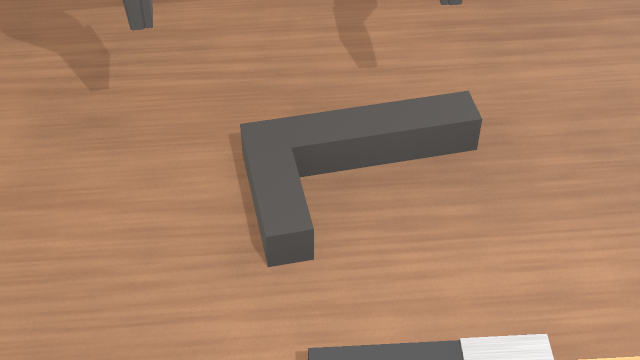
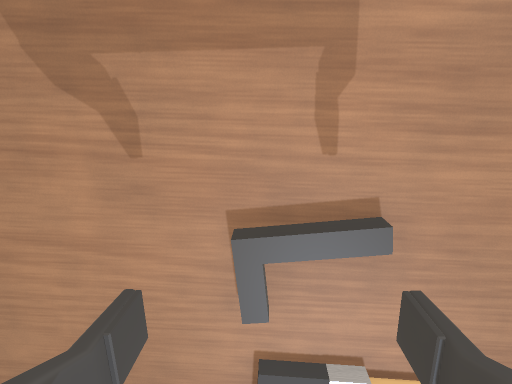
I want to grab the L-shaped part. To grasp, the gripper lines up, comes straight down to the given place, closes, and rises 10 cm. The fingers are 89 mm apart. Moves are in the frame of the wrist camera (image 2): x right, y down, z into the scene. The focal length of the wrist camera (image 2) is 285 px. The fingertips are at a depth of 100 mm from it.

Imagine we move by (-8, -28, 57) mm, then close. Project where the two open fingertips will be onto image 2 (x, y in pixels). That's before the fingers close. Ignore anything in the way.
(171, 220) and (332, 219)

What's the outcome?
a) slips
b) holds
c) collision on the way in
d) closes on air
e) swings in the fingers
c
